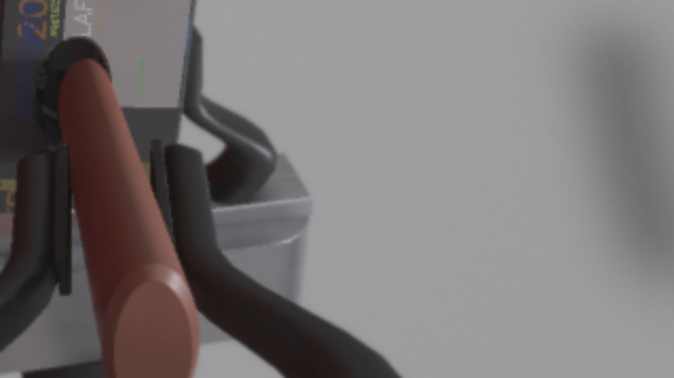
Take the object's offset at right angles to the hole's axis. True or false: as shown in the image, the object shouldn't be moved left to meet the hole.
False
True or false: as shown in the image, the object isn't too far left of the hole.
True
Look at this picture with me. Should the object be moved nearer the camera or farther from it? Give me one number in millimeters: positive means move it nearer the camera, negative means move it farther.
+2.9 mm
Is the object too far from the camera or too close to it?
Too far from the camera, by 2.9 mm.
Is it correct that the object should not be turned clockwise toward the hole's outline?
No
